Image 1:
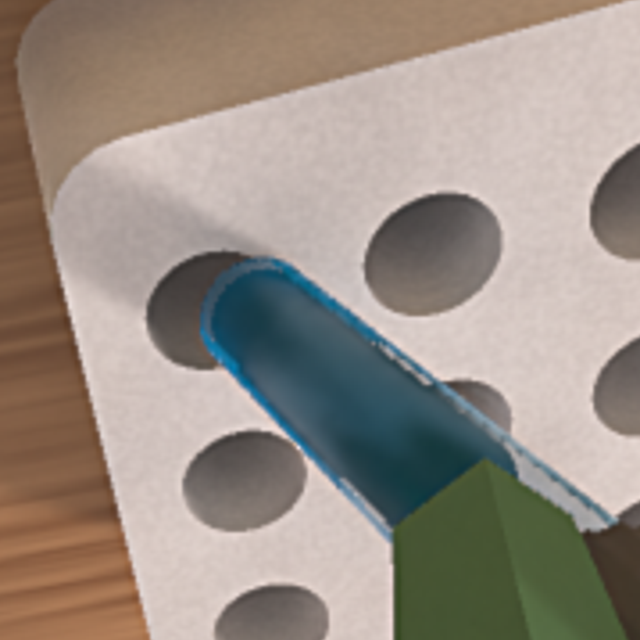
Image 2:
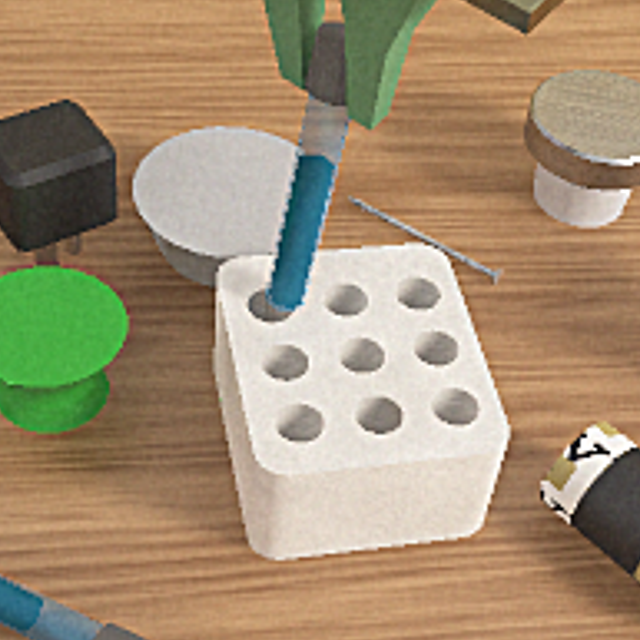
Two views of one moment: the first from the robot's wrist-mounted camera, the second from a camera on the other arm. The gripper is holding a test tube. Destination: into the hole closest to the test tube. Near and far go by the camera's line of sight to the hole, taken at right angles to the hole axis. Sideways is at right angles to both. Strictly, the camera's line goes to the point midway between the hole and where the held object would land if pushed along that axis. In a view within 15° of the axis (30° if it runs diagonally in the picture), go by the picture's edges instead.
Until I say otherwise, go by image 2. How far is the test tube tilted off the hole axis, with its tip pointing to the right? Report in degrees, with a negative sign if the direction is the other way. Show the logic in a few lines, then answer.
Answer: Tip at (284, 301)
50 mm back along its center line: (325, 123)
If it were straight, that would be at (297, 144)
The difference has a component of 26.5 px to the right
At about 4.42 px/mm, that's 26.5 / 4.42 = 6.0 mm
Its rear end leans asin(6.0 / 50) = 7° that way, so its tip points to the left
Answer: -7

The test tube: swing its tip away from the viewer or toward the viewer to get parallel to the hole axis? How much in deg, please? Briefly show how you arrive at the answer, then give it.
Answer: Tip at (284, 301)
50 mm back along its center line: (325, 123)
If it were straight, that would be at (297, 144)
The difference has a component of 29.2 px away from the viewer
At about 2.82 px/mm, that's 29.2 / 2.82 = 10.4 mm
Its rear end leans asin(10.4 / 50) = 12° that way, so its tip points toward the viewer
Answer: 12° away

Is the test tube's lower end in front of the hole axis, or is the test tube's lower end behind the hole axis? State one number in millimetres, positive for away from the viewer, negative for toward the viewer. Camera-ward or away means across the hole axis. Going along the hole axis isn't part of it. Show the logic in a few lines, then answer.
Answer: Image 2: tip at (284, 301), hole at (271, 305)
Image 1: tip at (253, 311), hole at (213, 311)
Let g be the gap along the axis, d the offset away from image 2's camera, and s the offset to the right in image 2
s ≈ 3.2 mm
In image 2 it looks 1.3 mm out along the axis: 0.7 g + 0.72 d = 1.3
In image 1 it looks 1.2 mm out along the axis: 0.53 g - 0.79 d + 0.31 s = 1.2
Solving: g = 1.3 mm, d = 0.6 mm
Answer: 0.6

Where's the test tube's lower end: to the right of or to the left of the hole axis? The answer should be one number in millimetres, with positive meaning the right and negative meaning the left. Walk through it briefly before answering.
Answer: Tip at (284, 301), hole at (271, 305)
Gap along the axis ≈ 1.3 mm
Pushed straight in, it lands at (283, 305)
Its miss has a component of 12.8 px to the right
Scale that way ≈ 3.96 px/mm
Offset = 12.8 / 3.96 = 3.2 mm
Answer: 3.2
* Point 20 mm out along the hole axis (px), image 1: (258, 441)
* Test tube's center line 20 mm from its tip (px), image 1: (340, 391)
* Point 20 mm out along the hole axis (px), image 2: (275, 247)
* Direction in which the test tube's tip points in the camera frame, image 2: [-0.22, 0.75, 0.62]
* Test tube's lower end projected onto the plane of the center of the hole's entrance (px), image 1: (250, 304)
